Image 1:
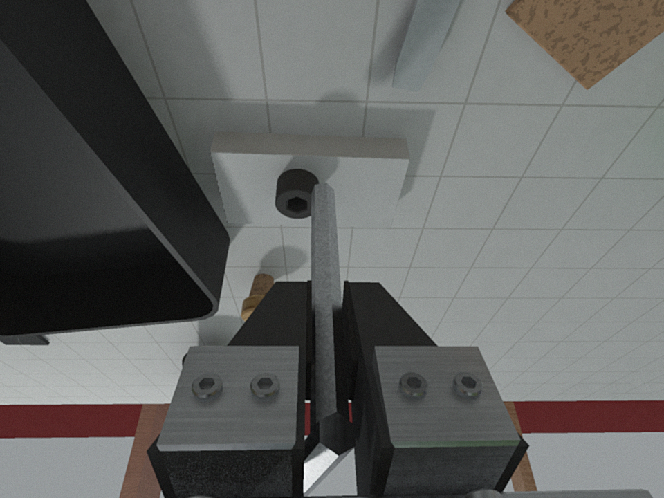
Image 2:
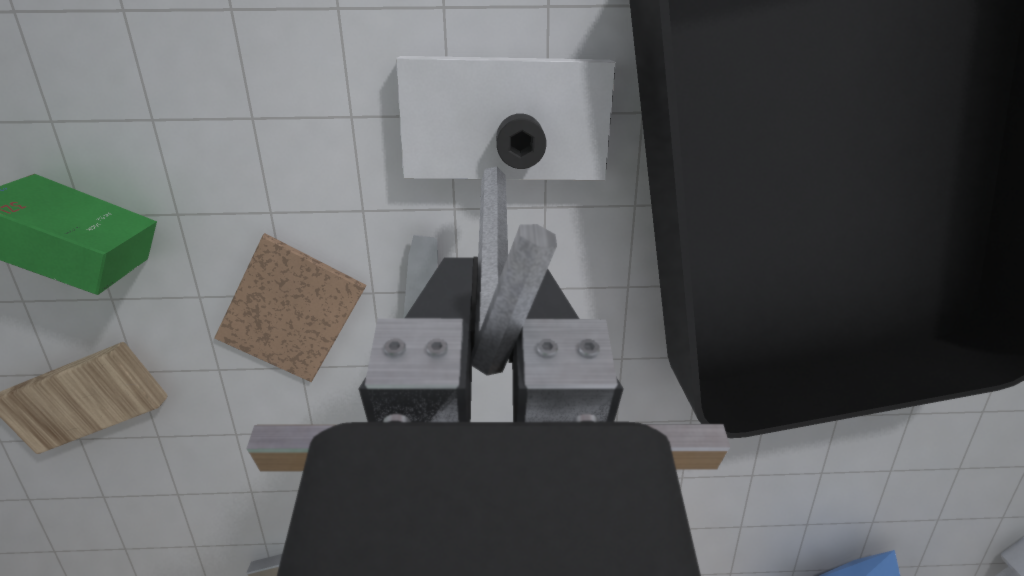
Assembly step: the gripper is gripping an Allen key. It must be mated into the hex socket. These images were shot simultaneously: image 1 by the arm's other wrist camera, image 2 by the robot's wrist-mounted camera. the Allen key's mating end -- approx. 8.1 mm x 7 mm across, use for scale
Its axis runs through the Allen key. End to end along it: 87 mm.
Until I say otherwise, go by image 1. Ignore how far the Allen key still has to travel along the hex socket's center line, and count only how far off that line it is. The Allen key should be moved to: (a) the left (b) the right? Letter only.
a

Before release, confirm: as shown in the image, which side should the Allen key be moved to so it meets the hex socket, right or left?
Left

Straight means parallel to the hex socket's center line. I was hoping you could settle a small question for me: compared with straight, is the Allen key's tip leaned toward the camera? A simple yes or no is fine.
No

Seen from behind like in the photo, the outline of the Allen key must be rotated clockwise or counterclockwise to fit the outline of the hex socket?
counterclockwise

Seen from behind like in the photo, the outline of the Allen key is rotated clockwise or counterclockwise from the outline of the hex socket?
clockwise

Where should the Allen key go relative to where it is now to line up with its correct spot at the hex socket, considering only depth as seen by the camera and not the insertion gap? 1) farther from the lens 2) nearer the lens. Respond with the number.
1

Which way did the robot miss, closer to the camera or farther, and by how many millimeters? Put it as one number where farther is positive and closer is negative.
-10 mm
